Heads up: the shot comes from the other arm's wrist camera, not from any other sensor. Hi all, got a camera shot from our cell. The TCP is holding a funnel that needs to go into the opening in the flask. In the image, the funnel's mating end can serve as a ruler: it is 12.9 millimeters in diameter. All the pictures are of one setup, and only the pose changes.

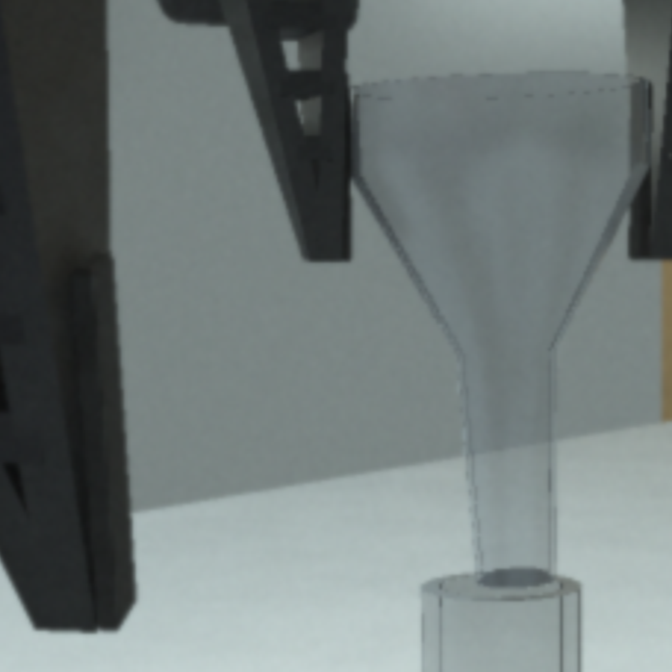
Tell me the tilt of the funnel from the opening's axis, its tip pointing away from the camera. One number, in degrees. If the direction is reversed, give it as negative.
1
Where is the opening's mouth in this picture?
(501, 585)

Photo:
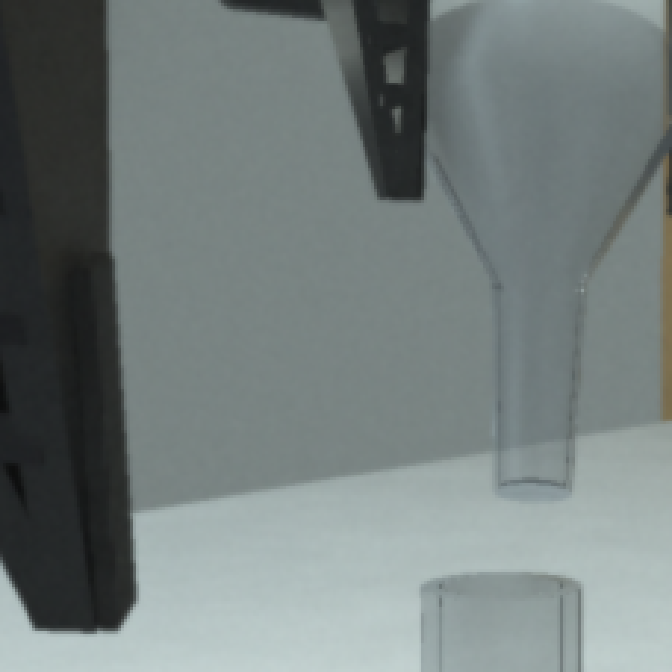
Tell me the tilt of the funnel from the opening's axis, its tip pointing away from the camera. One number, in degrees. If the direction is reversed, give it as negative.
-22
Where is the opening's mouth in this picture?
(501, 585)
